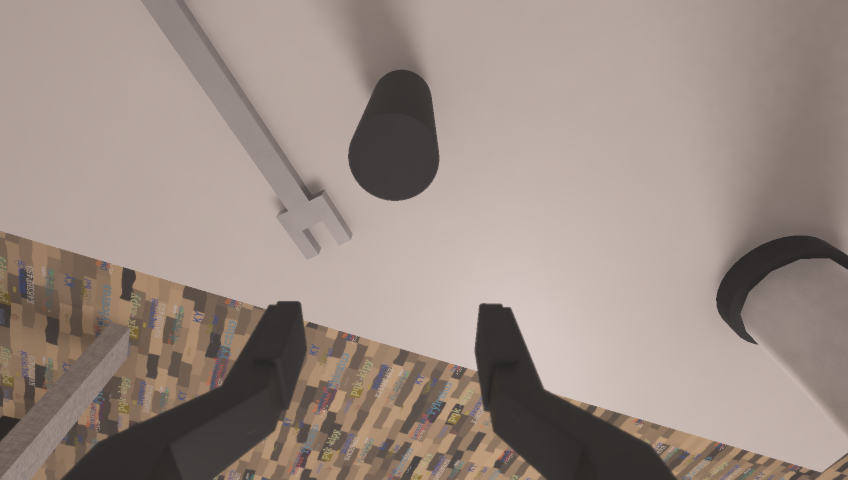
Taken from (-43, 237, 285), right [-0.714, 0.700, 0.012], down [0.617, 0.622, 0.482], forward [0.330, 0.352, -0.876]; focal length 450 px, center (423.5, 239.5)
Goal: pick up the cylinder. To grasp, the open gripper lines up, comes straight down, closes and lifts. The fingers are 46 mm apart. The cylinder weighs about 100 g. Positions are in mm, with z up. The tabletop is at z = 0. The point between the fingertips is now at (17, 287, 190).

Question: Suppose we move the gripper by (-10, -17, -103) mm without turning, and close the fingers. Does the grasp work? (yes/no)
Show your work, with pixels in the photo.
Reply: Open fingertips: (339, 143) and (441, 145)
Their height above the table: 87 mm
Way in: clear.
The fingers overlap it by 23 mm from their tips.
Width at the pads: 36 mm
Once gripped, the pads press on it head-on.
Weight: about 100 g
Center of mass: (398, 123), 1 mm horizontally from the middle of where it's gripped
The pads can hold that.
Answer: yes
